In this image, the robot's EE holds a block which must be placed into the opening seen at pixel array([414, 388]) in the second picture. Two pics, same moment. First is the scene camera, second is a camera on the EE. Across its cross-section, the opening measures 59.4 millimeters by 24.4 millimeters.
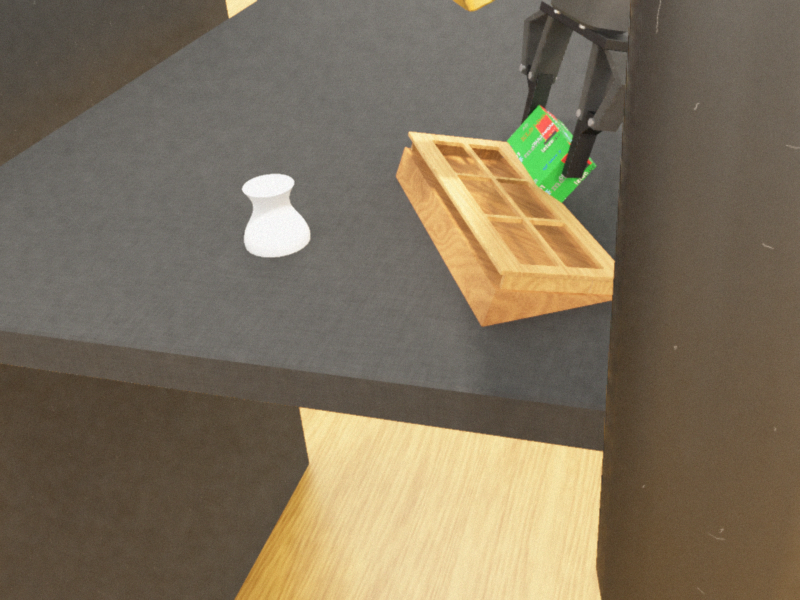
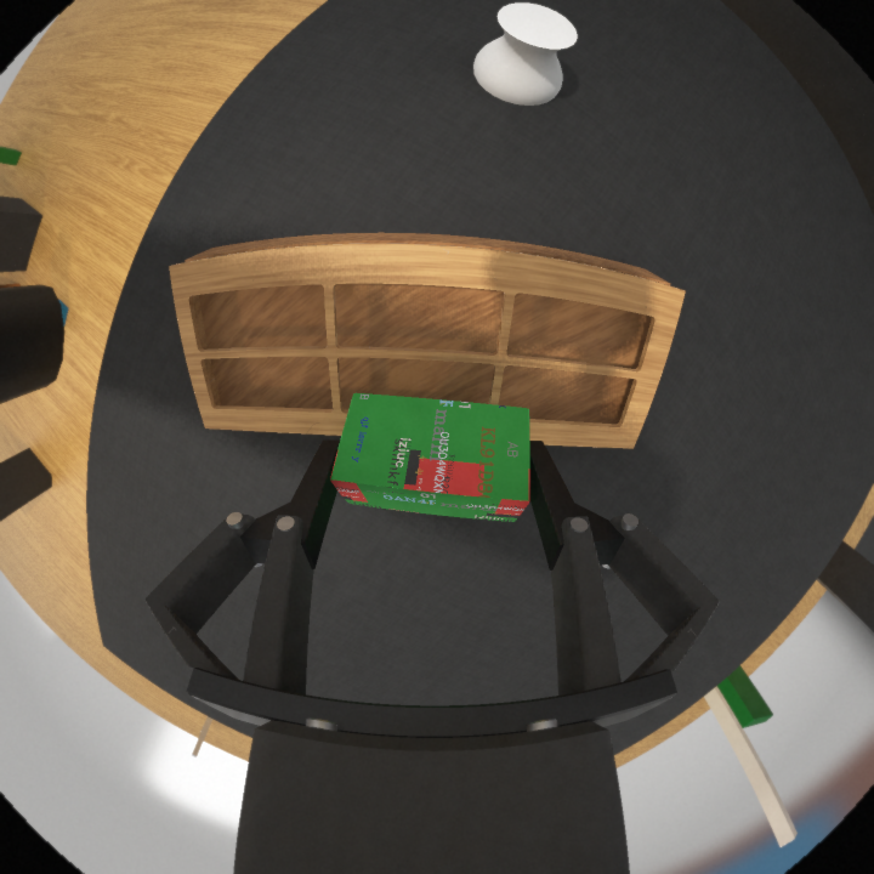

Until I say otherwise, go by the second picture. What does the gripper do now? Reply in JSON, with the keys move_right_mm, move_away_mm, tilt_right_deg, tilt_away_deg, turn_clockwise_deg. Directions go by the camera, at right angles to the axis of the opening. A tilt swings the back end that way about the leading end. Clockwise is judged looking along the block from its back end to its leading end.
{"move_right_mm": -9.6, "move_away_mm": -3.5, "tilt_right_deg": 6, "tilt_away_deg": -28, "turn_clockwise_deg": 3}

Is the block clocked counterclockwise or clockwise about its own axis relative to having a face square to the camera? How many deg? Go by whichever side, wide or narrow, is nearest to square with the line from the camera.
4.4° counterclockwise

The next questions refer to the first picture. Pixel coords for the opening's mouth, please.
(527, 198)

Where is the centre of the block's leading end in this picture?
(533, 171)

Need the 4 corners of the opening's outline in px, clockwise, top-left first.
(495, 178), (528, 181), (562, 220), (526, 217)

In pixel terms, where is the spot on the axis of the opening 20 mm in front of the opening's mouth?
(535, 169)

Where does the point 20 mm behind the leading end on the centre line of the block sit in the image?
(554, 147)

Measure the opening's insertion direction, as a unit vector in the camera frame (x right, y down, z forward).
[-0.19, 0.86, 0.48]

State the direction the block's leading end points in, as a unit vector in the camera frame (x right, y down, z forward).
[-0.63, 0.69, 0.37]

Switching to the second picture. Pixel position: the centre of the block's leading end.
(440, 418)

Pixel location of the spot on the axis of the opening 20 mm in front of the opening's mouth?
(412, 416)

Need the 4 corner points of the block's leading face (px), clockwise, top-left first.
(352, 392), (530, 408), (517, 442), (365, 427)

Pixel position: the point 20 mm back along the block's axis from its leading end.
(433, 471)

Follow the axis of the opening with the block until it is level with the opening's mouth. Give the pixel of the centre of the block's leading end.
(439, 397)

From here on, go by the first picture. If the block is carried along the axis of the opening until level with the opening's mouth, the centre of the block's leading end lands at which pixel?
(527, 192)

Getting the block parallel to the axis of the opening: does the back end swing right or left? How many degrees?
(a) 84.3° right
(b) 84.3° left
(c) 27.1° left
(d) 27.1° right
c

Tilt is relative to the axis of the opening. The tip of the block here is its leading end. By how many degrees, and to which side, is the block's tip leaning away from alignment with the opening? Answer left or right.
27.1 degrees, left
